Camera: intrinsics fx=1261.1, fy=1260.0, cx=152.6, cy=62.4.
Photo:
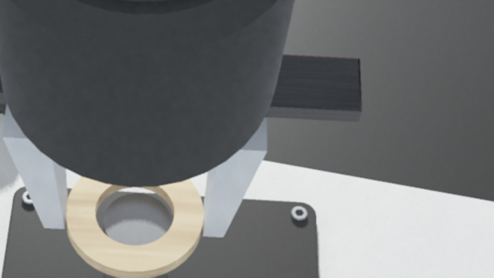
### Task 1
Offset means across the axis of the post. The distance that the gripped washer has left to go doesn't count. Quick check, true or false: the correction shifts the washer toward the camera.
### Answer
False

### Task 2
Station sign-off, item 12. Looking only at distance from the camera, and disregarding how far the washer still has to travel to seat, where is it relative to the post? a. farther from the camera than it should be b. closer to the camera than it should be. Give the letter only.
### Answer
b

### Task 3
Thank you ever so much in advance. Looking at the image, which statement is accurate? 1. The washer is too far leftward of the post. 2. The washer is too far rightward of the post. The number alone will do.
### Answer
1

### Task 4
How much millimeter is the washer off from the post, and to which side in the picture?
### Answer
1 mm to the left

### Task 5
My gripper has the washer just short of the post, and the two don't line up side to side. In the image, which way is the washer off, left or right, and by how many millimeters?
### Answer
Left, 1 mm
